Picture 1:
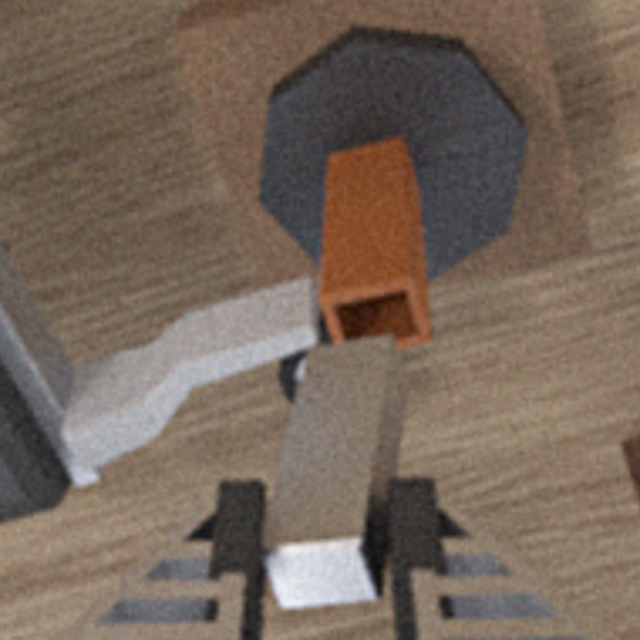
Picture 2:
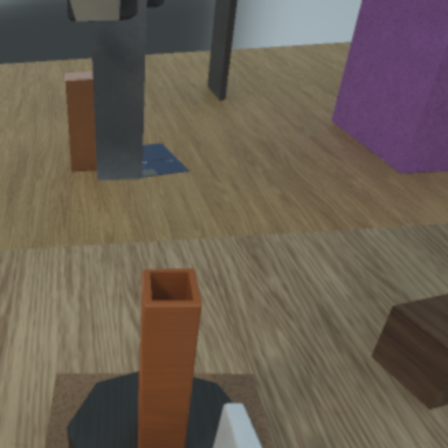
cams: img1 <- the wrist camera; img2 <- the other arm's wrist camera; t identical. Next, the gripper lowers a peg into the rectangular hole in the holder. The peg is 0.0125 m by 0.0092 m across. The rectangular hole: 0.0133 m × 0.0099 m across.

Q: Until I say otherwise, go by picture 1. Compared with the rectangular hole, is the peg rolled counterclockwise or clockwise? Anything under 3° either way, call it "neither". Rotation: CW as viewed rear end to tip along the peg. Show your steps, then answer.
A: Across its tip, its midline runs from (322, 369) to (396, 358)
Matched to the rectangular hole, that would run from (322, 369) to (396, 359)
So it's rolled about 1° counterclockwise
So: neither

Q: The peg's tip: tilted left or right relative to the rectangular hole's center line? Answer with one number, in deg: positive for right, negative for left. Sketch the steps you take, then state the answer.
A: Tip at (359, 364)
30 mm back along its center line: (330, 515)
If it were straight, that would be at (358, 512)
The difference has a component of 27.5 px left
At about 8.2 px/mm, that's 27.5 / 8.2 = 3.4 mm
Its rear end leans asin(3.4 / 30) = 7° that way, so its tip points right
So: 7

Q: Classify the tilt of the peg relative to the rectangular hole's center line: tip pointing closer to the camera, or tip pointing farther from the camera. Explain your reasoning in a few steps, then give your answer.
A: Tip at (359, 364)
30 mm back along its center line: (330, 515)
If it were straight, that would be at (358, 512)
The difference has a component of 5.0 px farther from the camera
At about 6.31 px/mm, that's 5.0 / 6.31 = 0.8 mm
Its rear end leans asin(0.8 / 30) = 2° that way, so its tip points closer to the camera
So: closer

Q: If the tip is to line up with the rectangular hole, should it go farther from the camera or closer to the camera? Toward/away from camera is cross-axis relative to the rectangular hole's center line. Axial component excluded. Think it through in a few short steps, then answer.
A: Picture 1: tip at (359, 364), rectangular hole at (376, 320)
Picture 2: tip at (119, 167), rectangular hole at (170, 285)
Let g be the gap along the axis, d the offset away from picture 1's camera, and s the offset to the right in picture 1
s ≈ -2.8 mm
In picture 1 it looks 6.3 mm out along the axis: 0.56 g + 0.83 d + 0.01 s = 6.3
In picture 2 it looks 24.5 mm out along the axis: 0.85 g - 0.08 d + 0.53 s = 24.5
Solving: g = 29.4 mm, d = -12.2 mm
So: farther

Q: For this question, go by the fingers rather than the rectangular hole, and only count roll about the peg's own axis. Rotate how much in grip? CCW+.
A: -16°

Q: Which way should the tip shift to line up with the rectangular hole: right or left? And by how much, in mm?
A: 2.8 mm right
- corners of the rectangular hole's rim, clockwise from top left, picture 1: (332, 305), (406, 288), (420, 335), (347, 351)
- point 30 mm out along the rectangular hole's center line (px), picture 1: (378, 433)
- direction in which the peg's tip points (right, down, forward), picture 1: [0.16, -0.44, 0.89]
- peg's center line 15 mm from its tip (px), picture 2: (119, 92)
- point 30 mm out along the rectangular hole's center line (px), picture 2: (179, 164)
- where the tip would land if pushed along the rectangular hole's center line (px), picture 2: (120, 285)
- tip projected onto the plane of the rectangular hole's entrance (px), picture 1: (359, 259)
